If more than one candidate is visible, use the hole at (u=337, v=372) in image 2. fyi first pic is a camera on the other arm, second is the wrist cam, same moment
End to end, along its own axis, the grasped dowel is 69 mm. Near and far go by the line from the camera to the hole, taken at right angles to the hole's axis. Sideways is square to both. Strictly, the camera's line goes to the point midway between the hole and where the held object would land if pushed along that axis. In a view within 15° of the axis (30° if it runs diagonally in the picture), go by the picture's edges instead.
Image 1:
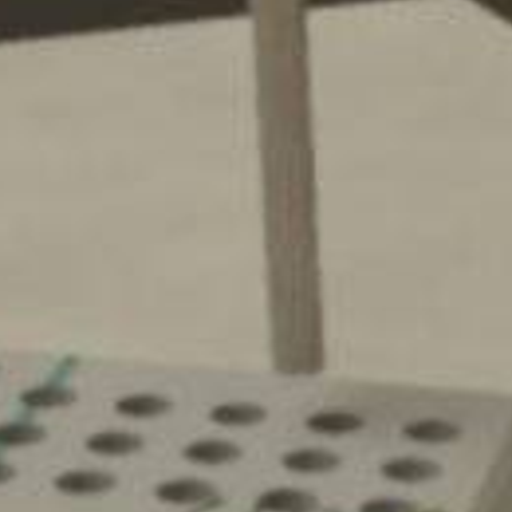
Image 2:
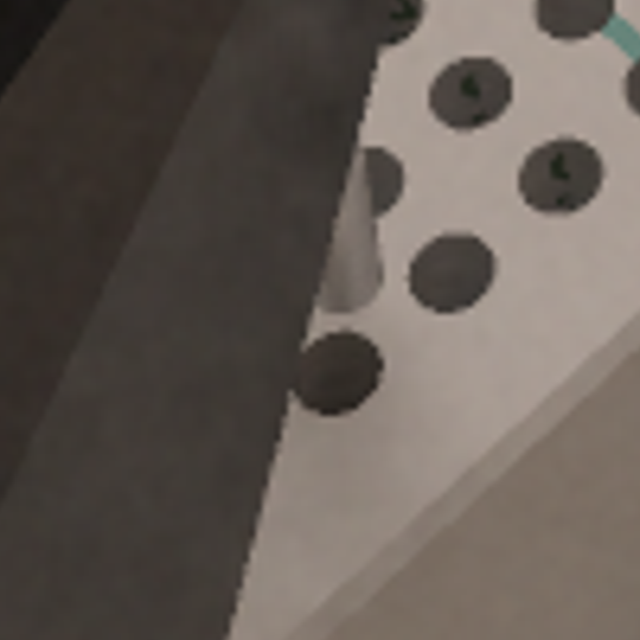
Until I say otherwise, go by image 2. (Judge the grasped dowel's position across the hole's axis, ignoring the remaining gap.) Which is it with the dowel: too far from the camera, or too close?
Too far from the camera, 3 mm.

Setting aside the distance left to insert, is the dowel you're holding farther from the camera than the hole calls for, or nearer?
Farther

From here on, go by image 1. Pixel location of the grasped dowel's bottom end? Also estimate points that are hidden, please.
[298, 368]

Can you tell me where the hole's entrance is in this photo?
[335, 422]

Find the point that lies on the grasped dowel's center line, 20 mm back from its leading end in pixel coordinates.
[287, 158]

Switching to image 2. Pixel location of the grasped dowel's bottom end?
[344, 277]

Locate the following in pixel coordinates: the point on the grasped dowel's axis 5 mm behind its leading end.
[336, 238]

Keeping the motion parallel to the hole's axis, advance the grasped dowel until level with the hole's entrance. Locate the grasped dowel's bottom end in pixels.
[359, 322]

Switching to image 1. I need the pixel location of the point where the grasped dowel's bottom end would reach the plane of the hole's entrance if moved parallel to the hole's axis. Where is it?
[299, 426]
